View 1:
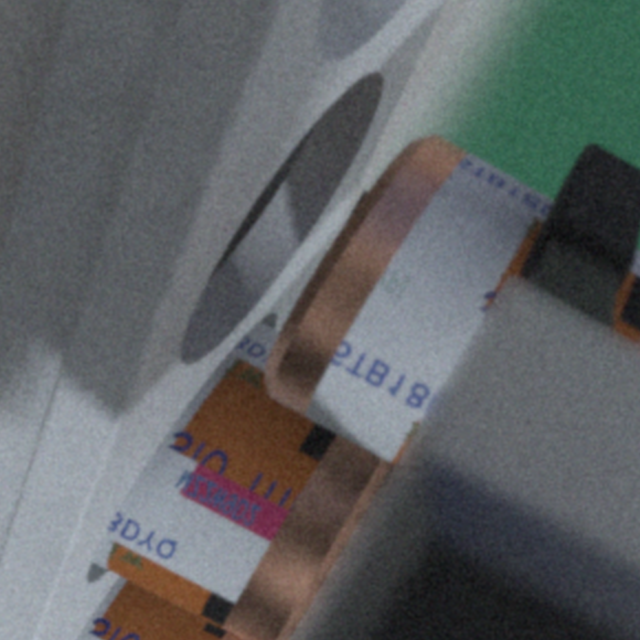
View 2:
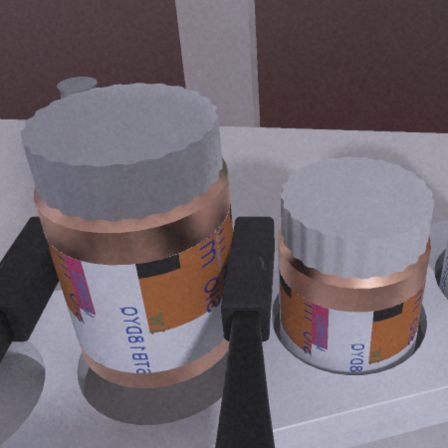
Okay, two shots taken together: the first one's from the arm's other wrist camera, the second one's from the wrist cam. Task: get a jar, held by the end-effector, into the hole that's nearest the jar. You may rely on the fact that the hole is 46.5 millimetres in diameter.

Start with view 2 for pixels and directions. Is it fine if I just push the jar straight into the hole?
Yes. It's lined up and straight, so guide it straight in.
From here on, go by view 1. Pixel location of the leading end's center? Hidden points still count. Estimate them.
[346, 253]
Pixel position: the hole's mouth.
[291, 212]
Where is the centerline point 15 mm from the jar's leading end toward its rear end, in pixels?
[439, 305]
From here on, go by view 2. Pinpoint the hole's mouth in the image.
[164, 352]
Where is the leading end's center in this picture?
[163, 329]
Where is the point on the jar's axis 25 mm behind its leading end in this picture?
[149, 257]
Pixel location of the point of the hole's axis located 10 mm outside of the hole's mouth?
[159, 327]
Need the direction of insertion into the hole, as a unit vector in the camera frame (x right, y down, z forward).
[0.00, 0.82, 0.57]
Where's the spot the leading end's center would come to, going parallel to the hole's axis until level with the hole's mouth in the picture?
[167, 354]
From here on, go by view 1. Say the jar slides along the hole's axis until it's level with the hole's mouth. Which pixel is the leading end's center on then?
[286, 220]
